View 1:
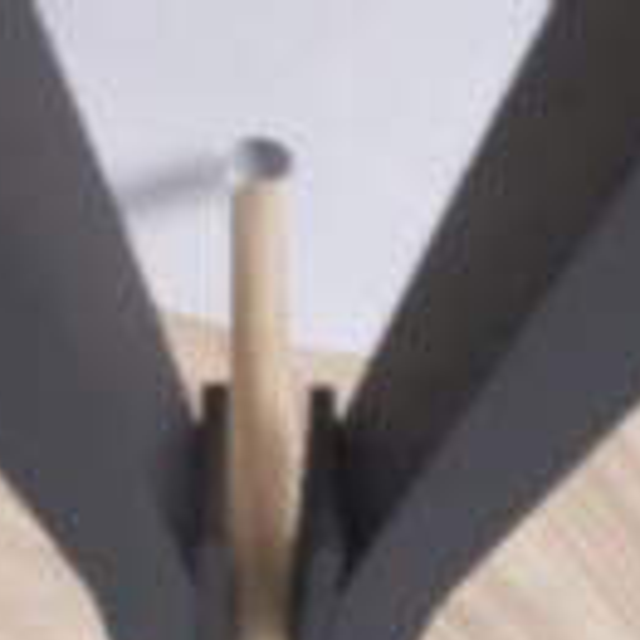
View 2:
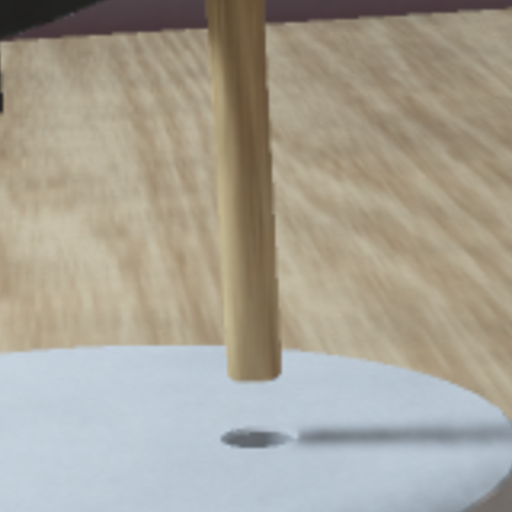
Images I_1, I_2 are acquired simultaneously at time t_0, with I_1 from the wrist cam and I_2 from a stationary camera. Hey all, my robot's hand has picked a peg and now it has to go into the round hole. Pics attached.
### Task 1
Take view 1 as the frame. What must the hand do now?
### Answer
It's lined up and straight, so slide it straight in.
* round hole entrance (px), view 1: (257, 163)
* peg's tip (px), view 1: (257, 197)
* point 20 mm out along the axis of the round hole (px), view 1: (258, 268)
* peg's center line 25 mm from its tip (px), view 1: (258, 341)
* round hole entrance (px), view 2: (259, 437)
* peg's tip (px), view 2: (255, 376)
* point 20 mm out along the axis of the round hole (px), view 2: (250, 269)
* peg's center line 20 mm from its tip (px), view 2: (245, 206)
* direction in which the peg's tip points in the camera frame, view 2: [0.06, 0.96, 0.28]
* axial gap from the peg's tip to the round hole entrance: 7 mm
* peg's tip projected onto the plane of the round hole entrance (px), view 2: (258, 438)
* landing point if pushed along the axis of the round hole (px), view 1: (256, 160)
